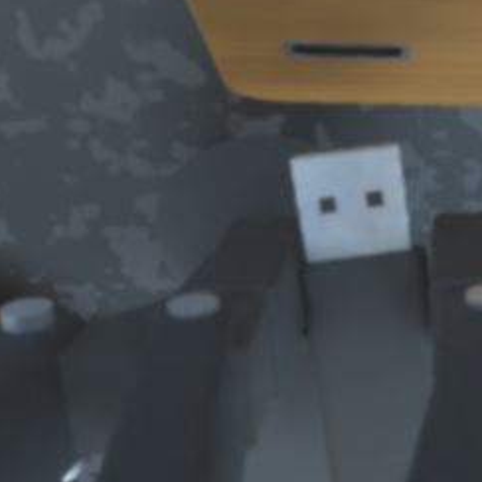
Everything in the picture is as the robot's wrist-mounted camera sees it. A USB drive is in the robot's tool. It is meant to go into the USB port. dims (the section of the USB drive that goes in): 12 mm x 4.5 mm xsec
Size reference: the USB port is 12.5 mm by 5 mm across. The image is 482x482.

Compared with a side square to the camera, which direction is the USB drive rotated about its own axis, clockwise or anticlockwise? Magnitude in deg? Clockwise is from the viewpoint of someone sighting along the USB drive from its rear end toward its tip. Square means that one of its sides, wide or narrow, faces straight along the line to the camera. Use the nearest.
5.5° anticlockwise
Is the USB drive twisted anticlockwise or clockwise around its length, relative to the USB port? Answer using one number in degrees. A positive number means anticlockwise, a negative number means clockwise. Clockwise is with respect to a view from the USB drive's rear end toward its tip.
6.4
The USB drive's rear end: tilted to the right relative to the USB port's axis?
yes
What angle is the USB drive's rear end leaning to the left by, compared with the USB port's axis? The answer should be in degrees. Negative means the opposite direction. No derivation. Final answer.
-8.9
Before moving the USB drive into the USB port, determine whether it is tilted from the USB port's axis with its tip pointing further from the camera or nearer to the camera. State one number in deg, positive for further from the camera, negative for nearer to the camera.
-12.1
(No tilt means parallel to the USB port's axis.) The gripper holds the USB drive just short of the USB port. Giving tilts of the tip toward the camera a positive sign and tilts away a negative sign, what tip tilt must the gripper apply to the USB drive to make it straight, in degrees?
-12.1°
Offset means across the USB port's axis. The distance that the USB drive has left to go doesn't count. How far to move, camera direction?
3 mm away from the camera.
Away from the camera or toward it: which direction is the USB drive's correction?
Away from the camera.
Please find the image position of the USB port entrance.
(347, 50)
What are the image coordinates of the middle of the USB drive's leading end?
(345, 149)
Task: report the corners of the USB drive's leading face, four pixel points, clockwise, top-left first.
(289, 158), (294, 155), (398, 141), (397, 143)
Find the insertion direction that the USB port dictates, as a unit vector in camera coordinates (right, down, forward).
[0.00, -1.00, 0.02]
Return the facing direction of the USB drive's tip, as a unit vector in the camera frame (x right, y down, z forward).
[-0.13, -0.97, -0.20]
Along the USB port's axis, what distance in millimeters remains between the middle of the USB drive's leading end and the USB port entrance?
12 mm
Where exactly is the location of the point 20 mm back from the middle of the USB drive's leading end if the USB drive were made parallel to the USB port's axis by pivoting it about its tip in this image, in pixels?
(344, 327)
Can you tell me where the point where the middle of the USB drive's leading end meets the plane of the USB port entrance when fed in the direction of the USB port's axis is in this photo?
(345, 43)
